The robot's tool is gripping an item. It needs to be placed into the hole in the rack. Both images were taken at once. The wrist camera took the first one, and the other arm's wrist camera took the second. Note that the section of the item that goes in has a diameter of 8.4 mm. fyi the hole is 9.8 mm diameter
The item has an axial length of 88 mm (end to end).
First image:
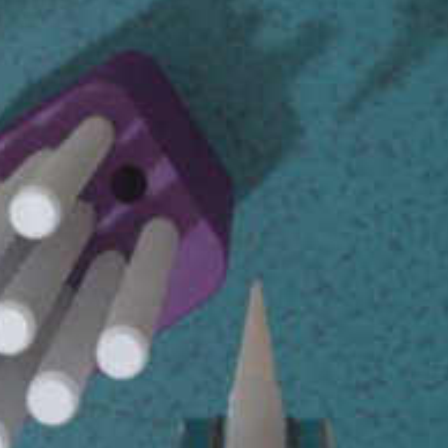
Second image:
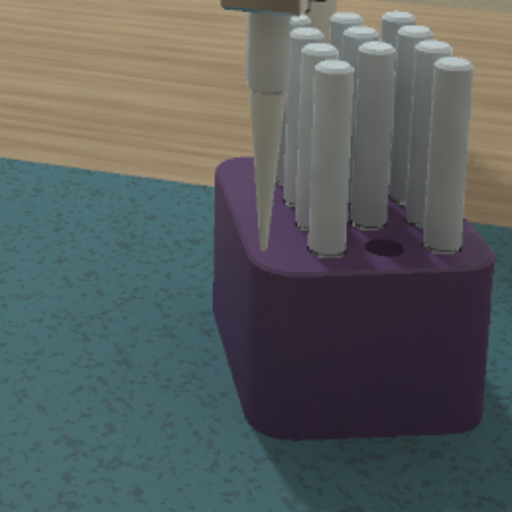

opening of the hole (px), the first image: [128, 184]
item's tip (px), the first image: [256, 284]
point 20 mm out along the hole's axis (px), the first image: [111, 217]
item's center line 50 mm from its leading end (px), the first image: [255, 439]
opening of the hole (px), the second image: [384, 247]
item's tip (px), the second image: [263, 249]
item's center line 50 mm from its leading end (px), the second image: [269, 45]
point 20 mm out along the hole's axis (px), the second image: [388, 173]
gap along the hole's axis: 9 mm
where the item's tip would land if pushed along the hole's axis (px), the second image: [262, 283]
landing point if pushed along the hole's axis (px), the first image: [257, 266]
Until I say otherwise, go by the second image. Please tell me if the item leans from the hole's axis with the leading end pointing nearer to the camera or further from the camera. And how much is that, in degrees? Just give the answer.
0°
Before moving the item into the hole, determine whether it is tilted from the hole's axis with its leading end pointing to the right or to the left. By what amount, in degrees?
0°
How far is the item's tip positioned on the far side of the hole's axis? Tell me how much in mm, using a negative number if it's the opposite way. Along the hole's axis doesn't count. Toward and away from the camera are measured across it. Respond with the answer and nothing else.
-24
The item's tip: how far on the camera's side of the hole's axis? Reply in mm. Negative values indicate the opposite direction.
24
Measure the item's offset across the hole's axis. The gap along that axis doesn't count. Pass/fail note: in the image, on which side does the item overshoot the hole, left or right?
Left
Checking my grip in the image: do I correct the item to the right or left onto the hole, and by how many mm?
Right, 29 mm
